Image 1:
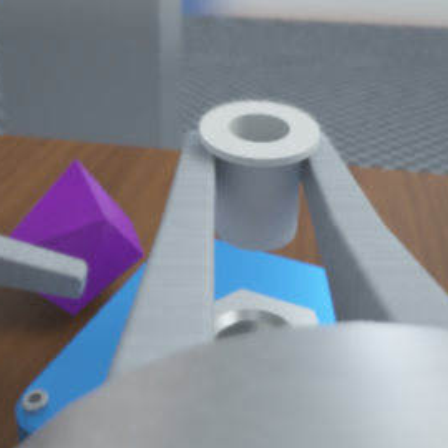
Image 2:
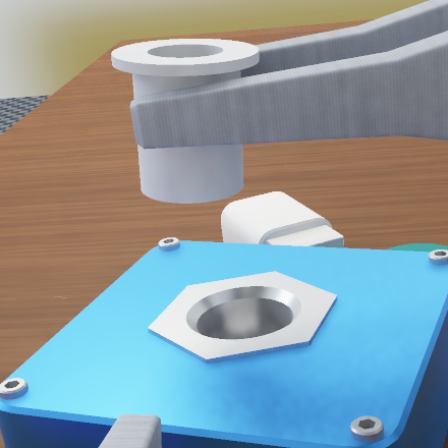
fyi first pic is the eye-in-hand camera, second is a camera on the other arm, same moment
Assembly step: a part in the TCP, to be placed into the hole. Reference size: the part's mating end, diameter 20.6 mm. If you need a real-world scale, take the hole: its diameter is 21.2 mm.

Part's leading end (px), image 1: [254, 223]
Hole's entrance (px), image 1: [253, 343]
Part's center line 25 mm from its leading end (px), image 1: [258, 134]
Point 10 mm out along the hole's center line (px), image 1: [254, 309]
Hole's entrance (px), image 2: [243, 311]
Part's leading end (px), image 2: [192, 186]
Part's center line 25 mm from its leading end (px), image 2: [186, 61]
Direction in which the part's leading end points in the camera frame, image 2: [0.01, 0.91, 0.42]
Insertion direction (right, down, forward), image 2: [0.09, 0.90, 0.43]
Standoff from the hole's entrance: 29.4 mm
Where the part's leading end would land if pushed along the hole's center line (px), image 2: [210, 315]
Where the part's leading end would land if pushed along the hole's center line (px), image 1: [251, 322]
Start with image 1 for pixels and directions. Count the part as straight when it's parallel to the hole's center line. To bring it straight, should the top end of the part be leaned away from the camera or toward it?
Lean it 5 degrees away from the camera.
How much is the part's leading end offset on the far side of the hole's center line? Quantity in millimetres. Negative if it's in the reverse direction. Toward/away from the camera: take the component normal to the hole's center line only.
7.2
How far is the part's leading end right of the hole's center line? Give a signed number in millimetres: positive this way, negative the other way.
-0.6
